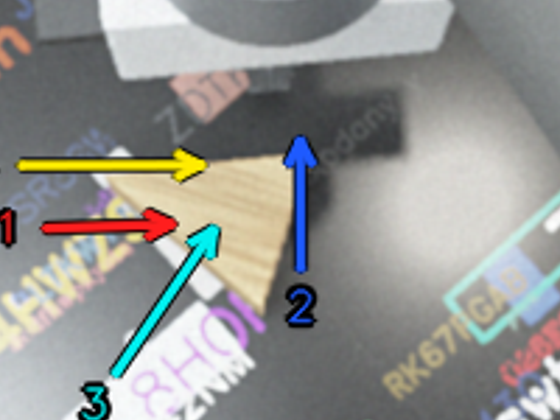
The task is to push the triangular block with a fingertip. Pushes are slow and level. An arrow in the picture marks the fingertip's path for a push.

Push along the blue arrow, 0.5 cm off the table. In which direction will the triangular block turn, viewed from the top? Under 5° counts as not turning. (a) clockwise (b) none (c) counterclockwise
c
